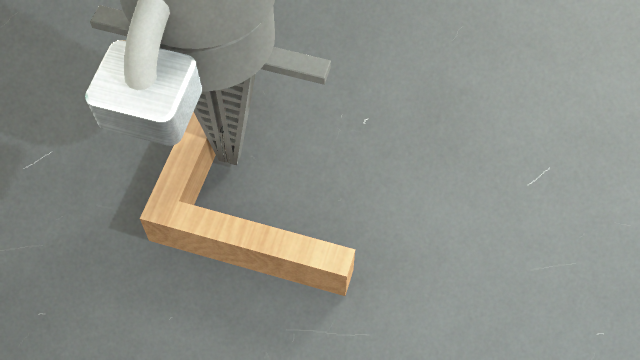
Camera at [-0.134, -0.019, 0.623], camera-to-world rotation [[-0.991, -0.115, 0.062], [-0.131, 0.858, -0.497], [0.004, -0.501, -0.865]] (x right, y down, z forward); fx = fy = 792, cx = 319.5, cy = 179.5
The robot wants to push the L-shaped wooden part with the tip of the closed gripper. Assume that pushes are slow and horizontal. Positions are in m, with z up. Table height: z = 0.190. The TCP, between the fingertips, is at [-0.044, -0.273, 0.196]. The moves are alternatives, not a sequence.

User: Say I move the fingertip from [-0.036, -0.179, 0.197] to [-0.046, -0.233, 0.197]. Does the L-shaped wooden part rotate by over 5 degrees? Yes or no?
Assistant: No

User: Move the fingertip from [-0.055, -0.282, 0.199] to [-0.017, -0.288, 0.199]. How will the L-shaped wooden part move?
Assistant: It slides, and turns counterclockwise by about 15° (seen from above).

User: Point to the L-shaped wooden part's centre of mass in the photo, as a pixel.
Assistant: [225, 192]

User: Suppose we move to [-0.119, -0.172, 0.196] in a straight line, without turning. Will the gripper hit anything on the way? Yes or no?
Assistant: Yes

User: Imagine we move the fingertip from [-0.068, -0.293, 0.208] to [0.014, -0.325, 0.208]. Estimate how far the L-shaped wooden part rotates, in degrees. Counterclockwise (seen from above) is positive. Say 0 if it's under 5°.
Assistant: 32

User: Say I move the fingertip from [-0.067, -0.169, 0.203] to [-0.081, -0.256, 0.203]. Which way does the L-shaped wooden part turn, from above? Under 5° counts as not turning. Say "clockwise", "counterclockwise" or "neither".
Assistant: counterclockwise
